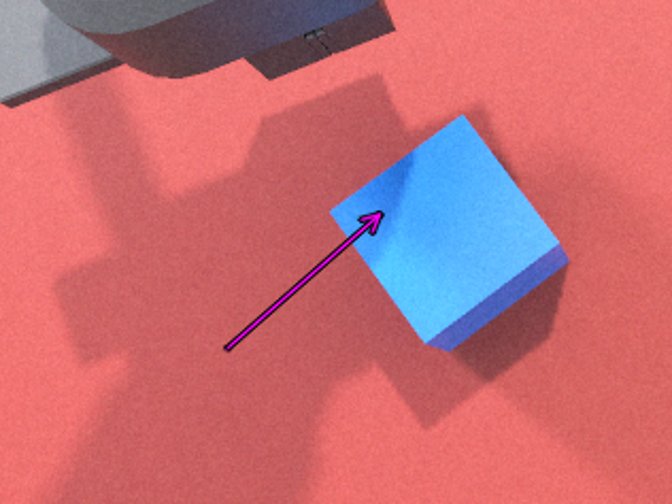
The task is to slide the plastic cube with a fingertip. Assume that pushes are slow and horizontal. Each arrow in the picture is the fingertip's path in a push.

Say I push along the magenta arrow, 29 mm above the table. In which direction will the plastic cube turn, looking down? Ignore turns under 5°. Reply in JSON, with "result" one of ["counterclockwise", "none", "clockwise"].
{"result": "clockwise"}
